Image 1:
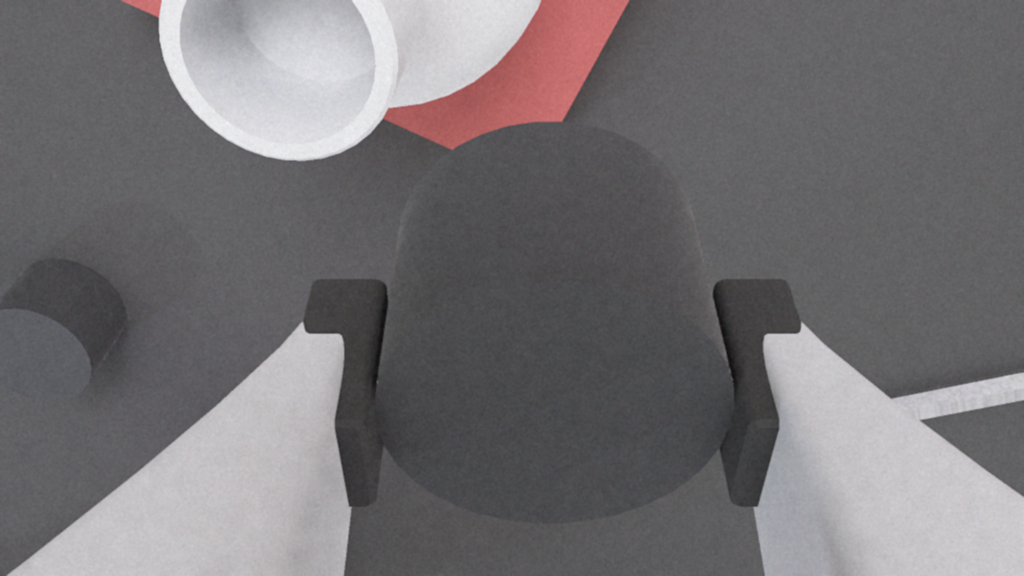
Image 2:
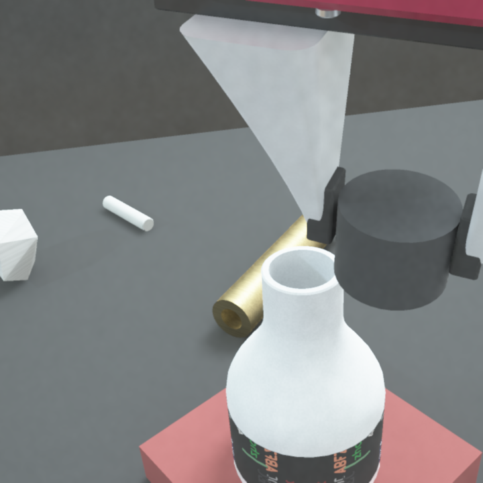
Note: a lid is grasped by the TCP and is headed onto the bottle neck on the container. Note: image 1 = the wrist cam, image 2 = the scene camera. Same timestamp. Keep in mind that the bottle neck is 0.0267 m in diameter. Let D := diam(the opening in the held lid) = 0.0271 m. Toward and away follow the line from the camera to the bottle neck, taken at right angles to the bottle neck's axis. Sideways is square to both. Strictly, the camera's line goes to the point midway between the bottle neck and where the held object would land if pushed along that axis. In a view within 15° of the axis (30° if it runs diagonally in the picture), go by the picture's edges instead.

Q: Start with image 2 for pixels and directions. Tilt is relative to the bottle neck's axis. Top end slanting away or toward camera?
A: toward
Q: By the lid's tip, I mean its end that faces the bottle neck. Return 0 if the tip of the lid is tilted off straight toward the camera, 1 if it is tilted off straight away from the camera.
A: 1
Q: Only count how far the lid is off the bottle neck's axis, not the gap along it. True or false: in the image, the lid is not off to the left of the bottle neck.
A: True
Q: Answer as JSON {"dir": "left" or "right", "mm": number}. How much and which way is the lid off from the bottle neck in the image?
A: {"dir": "right", "mm": 26}
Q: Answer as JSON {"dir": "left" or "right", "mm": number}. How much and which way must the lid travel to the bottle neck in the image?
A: {"dir": "left", "mm": 26}
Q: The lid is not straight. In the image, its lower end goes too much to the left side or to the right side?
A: left
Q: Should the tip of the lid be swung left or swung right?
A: It should be swung right.
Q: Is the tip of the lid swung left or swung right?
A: It's swung left.
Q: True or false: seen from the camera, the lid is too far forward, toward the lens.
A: True
